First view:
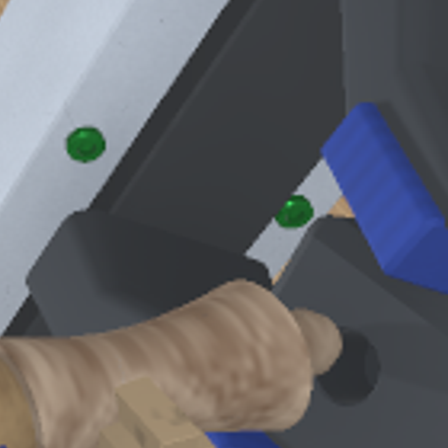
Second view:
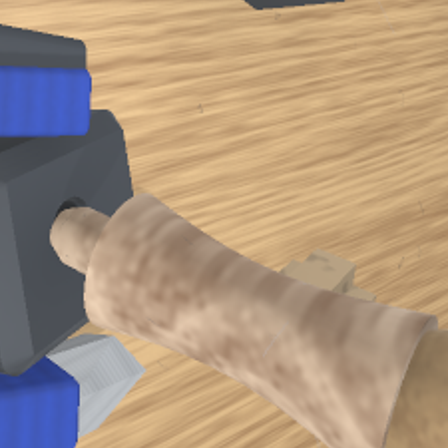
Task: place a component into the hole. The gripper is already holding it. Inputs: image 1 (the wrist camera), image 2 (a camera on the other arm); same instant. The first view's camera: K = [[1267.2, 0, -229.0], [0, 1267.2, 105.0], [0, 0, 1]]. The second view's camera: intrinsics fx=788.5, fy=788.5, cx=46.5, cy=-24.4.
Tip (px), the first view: (324, 337)
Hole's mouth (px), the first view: (343, 366)
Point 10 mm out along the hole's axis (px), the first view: (270, 364)
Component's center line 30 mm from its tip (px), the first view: (33, 410)
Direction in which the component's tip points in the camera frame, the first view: [0.93, -0.13, 0.36]
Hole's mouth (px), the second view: (73, 230)
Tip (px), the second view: (63, 228)
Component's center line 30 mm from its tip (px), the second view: (364, 378)
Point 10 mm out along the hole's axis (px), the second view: (156, 238)
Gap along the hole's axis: 0.8 mm
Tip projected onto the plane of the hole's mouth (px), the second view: (57, 227)
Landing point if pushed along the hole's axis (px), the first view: (329, 337)
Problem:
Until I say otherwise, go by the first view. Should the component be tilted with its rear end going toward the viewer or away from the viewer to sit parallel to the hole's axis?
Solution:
Toward
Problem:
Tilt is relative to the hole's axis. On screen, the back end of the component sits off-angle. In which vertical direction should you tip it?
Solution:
Up
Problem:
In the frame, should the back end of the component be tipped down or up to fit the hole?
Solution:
up
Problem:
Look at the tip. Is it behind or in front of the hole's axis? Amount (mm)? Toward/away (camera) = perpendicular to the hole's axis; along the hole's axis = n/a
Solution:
Behind, 1.3 mm
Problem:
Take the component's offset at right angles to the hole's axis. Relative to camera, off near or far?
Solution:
Far
